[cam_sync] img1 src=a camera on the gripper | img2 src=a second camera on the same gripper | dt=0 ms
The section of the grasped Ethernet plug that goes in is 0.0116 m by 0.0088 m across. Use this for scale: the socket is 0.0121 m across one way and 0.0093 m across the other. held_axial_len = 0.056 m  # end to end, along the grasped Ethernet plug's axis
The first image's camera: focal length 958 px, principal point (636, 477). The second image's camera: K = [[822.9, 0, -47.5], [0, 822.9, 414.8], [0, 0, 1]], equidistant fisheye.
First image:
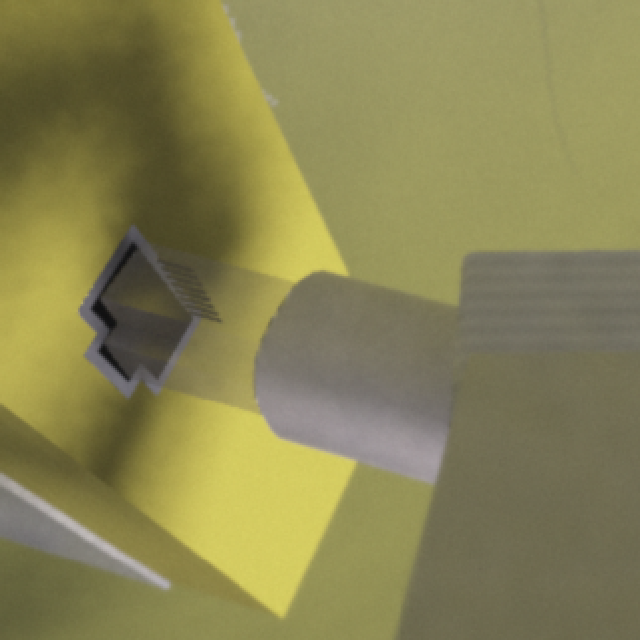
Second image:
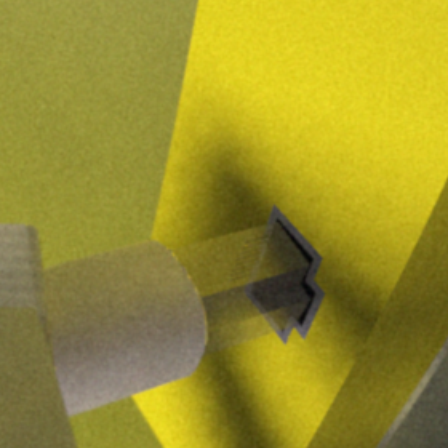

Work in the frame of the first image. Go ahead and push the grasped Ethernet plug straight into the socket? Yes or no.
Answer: No. Turn the grasped Ethernet plug 7 degrees anticlockwise, as seen from its rear end. Then push it straight in.
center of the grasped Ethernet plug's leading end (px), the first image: (148, 312)
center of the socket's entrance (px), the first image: (145, 314)
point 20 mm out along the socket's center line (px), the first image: (350, 372)
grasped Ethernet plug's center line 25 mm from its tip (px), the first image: (405, 384)
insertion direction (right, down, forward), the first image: [-0.95, -0.27, 0.12]
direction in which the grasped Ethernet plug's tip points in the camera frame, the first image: [-0.95, -0.27, 0.13]
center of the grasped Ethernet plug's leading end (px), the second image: (278, 275)
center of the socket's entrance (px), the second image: (280, 276)
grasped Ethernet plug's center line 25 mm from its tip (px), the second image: (89, 332)
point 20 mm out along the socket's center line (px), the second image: (134, 318)
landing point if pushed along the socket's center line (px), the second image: (279, 275)
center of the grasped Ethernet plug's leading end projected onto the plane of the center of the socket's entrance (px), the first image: (146, 312)
